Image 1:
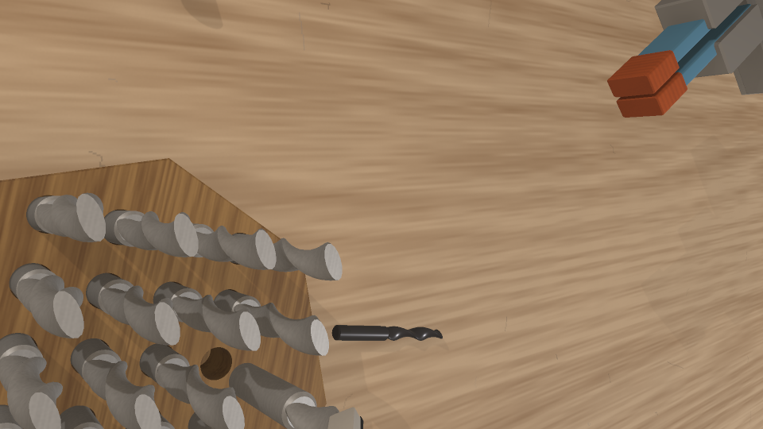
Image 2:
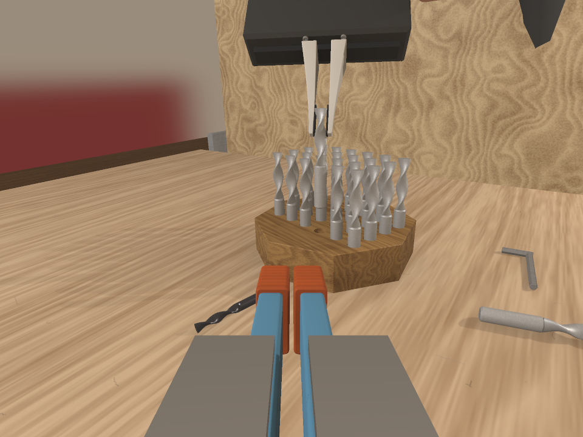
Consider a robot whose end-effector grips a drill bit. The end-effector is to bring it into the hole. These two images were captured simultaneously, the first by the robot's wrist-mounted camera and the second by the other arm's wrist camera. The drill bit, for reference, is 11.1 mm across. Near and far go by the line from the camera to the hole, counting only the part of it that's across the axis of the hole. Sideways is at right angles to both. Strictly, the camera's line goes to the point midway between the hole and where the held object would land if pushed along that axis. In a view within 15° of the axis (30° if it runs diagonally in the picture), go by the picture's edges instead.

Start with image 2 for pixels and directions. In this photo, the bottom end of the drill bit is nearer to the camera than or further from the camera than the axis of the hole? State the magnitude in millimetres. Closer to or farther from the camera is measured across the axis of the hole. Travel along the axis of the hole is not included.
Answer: 0 mm
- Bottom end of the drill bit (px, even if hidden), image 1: (243, 378)
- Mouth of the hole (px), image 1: (216, 363)
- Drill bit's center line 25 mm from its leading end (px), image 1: (277, 398)
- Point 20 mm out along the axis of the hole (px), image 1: (238, 376)
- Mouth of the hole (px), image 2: (320, 230)
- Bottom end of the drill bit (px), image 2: (320, 207)
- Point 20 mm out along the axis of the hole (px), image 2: (320, 210)
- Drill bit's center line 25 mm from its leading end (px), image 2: (320, 180)
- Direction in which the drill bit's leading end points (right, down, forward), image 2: [0.03, 0.93, 0.36]
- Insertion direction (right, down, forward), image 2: [0.03, 0.93, 0.36]
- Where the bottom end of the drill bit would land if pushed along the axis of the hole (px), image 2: (320, 230)
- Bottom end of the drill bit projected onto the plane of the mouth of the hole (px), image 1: (216, 363)
